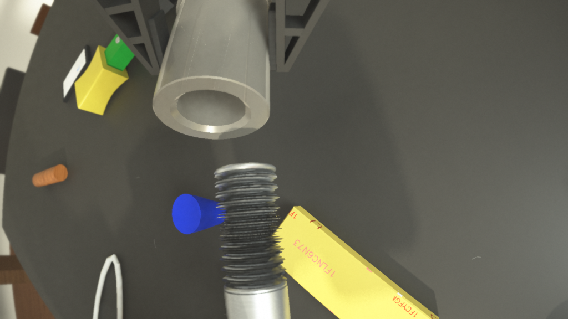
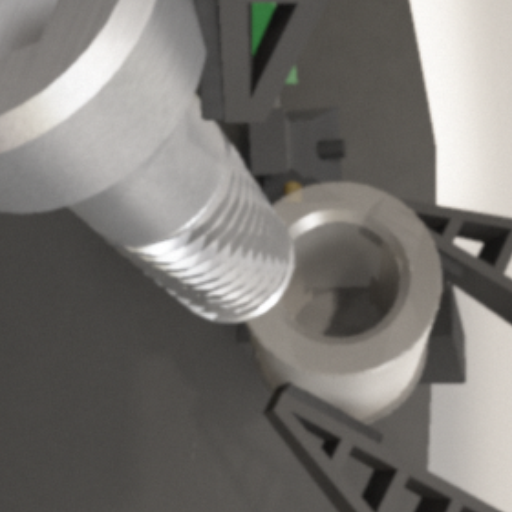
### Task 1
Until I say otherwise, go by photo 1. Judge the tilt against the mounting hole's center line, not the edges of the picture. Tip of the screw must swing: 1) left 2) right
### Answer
2
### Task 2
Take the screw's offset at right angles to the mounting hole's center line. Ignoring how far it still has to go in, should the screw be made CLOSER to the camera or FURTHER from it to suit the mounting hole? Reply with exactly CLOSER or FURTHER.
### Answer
CLOSER
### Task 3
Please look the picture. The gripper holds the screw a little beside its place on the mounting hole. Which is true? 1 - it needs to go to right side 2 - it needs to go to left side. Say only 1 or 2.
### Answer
2
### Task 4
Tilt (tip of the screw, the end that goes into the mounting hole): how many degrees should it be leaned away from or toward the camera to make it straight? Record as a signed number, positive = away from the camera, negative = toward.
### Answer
9°
